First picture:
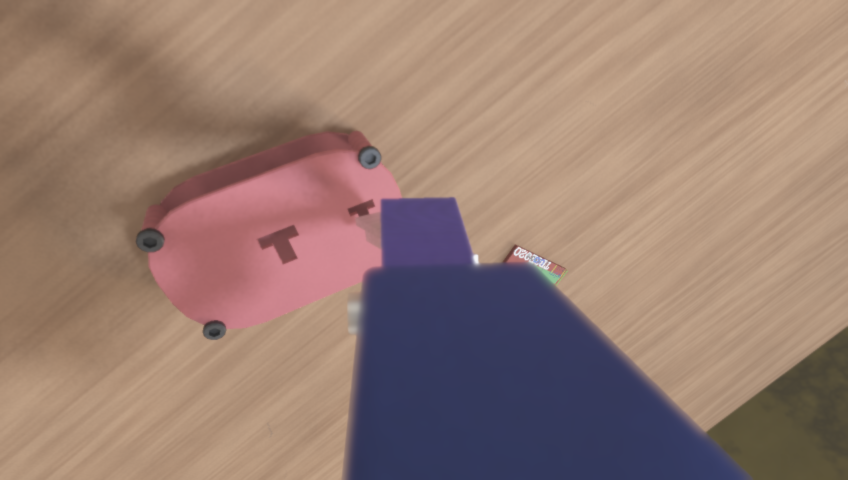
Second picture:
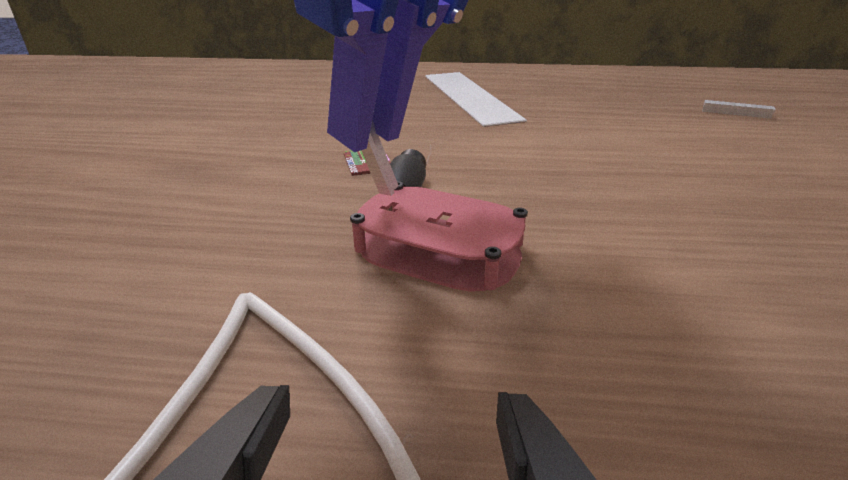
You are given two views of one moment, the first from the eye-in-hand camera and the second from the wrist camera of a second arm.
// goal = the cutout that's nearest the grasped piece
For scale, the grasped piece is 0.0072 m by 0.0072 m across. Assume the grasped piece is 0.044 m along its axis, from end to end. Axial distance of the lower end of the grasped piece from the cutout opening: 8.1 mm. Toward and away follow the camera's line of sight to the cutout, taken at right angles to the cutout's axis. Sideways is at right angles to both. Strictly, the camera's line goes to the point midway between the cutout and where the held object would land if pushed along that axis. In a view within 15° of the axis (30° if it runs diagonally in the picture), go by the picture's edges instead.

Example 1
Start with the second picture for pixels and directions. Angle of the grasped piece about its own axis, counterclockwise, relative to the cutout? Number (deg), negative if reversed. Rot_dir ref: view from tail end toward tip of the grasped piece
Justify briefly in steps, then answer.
Across its tip, its midline runs from (385, 194) to (396, 185)
Matched to the cutout, that would run from (386, 195) to (394, 185)
So it's rolled about 14° clockwise
So: -14

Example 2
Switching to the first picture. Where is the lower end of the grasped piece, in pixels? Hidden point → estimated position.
(369, 227)

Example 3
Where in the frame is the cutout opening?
(364, 214)

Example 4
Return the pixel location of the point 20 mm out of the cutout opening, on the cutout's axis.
(383, 250)

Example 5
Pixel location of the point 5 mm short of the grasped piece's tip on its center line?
(377, 231)

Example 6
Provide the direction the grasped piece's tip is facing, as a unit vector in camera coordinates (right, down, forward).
[-0.52, -0.24, 0.82]

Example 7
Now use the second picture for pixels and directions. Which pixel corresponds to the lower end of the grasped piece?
(390, 190)

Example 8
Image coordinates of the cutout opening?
(391, 206)

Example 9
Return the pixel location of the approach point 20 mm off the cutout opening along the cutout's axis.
(389, 163)

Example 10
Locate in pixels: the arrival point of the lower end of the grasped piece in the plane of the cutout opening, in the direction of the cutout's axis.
(391, 206)

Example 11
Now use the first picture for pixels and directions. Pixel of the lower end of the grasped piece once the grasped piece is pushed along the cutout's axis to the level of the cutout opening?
(362, 214)

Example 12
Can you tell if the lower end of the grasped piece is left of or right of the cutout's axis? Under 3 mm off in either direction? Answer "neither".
neither

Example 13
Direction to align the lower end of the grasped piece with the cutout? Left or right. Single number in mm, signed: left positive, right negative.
-0.4
